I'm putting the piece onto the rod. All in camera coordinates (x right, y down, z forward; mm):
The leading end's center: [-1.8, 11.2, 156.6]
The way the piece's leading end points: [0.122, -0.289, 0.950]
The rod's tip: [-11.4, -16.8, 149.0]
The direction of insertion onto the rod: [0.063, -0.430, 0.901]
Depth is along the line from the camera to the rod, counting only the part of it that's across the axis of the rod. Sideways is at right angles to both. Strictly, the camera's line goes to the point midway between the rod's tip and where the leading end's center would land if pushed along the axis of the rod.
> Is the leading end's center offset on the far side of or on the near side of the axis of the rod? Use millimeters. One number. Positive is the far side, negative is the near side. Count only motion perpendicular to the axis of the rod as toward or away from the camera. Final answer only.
25.4

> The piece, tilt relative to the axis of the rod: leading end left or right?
right

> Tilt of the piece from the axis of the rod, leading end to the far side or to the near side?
far side

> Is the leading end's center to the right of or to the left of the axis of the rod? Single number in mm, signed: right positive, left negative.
16.3
